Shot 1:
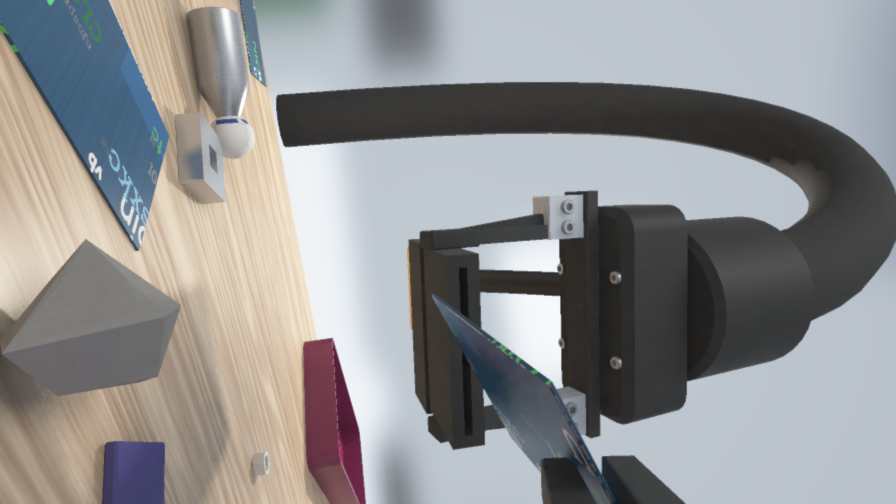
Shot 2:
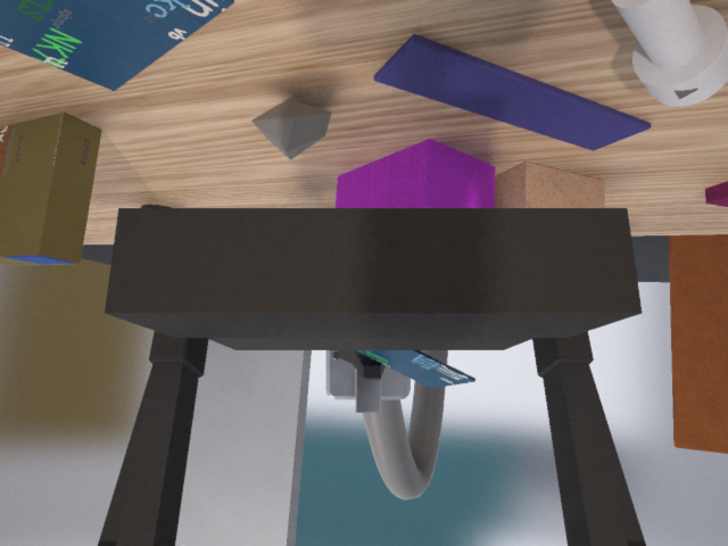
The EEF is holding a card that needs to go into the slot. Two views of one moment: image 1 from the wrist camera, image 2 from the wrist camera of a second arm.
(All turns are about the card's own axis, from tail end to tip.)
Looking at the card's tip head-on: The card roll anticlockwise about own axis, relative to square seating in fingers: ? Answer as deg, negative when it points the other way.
-26.6

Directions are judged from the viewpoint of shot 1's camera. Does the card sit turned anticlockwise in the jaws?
Yes

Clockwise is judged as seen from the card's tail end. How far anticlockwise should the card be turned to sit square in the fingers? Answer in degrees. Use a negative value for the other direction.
-26.6

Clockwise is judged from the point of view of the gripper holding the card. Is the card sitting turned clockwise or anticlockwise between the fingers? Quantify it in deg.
26.6 degrees anticlockwise
